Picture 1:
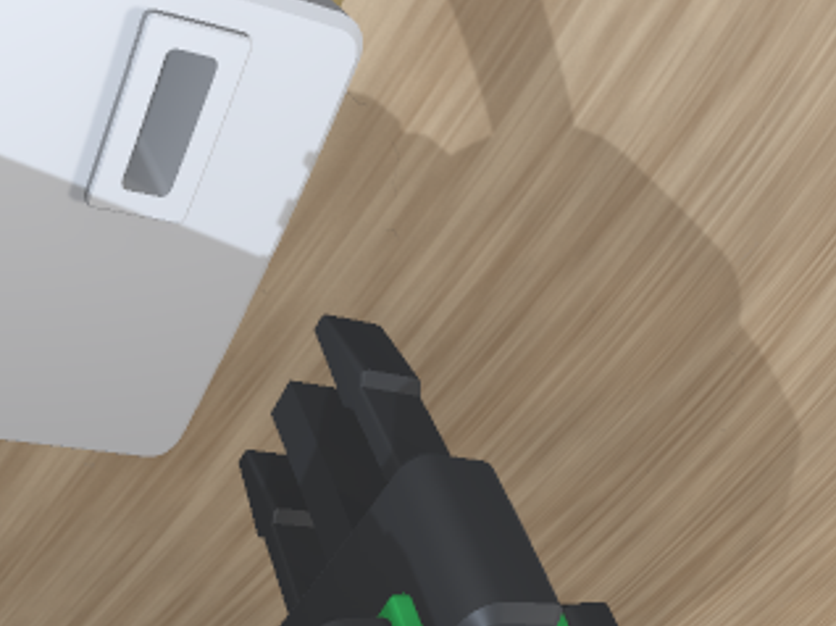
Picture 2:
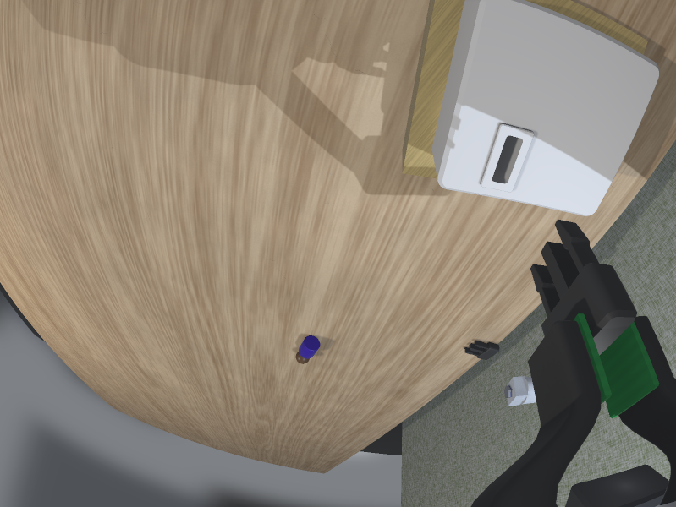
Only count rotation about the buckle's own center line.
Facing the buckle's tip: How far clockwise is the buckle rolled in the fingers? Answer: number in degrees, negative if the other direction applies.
-7

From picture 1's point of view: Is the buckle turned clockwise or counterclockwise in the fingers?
clockwise
